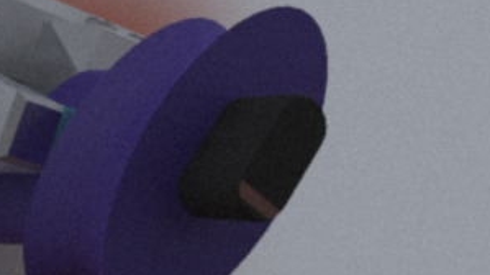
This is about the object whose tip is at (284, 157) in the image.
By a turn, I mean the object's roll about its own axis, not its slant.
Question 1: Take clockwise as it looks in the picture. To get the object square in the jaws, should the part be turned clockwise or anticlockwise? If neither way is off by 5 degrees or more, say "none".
Anticlockwise
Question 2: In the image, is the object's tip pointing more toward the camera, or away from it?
Toward
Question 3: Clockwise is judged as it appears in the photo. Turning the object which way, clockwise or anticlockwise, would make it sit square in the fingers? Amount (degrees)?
Anticlockwise, 19 degrees
